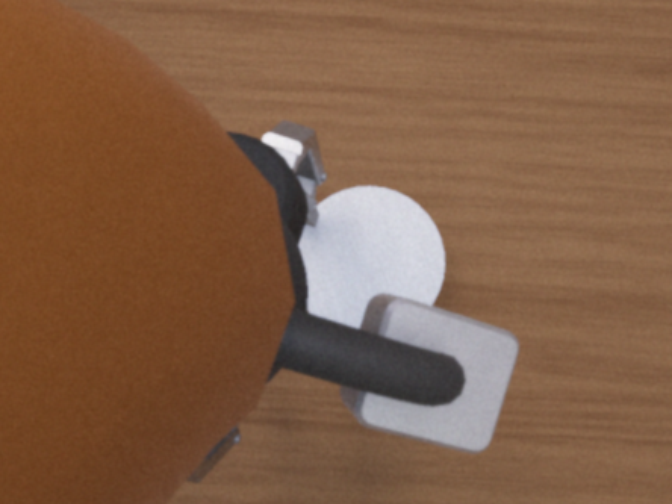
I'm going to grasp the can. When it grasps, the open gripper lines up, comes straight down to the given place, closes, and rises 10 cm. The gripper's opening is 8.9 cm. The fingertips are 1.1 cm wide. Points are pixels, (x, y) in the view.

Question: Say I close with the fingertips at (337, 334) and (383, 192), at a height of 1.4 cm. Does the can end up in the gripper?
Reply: Yes
